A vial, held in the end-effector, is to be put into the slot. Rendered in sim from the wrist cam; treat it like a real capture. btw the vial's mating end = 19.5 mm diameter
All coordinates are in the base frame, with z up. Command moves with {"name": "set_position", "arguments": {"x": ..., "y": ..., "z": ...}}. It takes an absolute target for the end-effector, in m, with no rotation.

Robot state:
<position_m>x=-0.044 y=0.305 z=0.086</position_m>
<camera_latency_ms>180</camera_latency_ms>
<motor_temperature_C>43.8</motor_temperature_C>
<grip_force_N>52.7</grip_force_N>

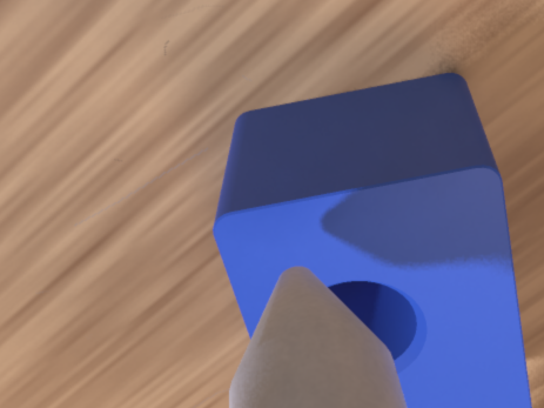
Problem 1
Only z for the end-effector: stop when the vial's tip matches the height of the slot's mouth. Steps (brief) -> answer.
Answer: Now at x=-0.044 y=0.305 z=0.086
Move by x=0.000 y=0.000 z=-0.011
x: -0.044 + 0.000 = -0.044
y: 0.305 + 0.000 = 0.305
z: 0.086 - 0.011 = 0.075
Answer: {"name": "set_position", "arguments": {"x": -0.044, "y": 0.305, "z": 0.075}}
